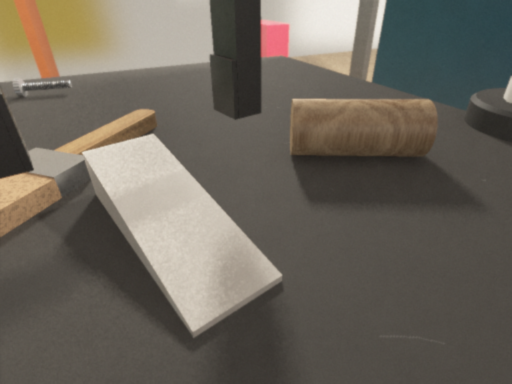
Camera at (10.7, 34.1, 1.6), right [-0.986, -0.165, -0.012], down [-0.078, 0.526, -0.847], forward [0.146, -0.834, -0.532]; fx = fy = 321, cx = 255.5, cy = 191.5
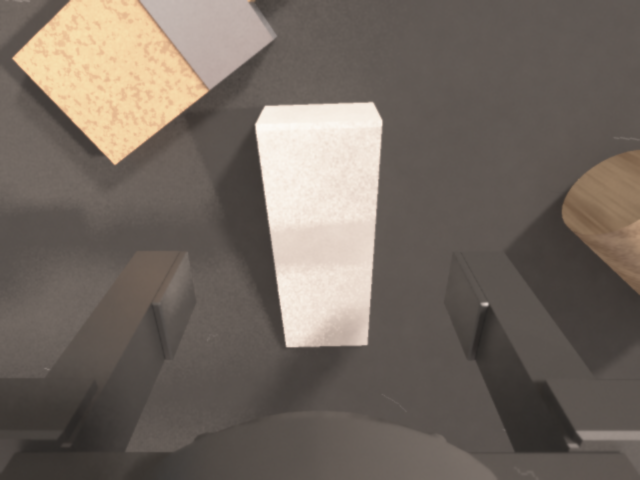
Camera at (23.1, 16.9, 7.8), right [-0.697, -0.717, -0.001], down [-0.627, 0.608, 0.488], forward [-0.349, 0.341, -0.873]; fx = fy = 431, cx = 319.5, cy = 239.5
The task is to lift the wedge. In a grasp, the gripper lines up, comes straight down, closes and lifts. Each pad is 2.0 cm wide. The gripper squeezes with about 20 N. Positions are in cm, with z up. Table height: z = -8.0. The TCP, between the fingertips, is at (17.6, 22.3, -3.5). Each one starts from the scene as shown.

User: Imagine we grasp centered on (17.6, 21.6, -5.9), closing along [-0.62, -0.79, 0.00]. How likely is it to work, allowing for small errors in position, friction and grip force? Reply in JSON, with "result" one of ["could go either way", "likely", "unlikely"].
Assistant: {"result": "could go either way"}

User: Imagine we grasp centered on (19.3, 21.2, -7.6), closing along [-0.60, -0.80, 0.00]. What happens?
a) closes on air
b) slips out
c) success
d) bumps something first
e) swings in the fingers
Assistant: c

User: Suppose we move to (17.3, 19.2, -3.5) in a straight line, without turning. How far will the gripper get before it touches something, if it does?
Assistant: All the way
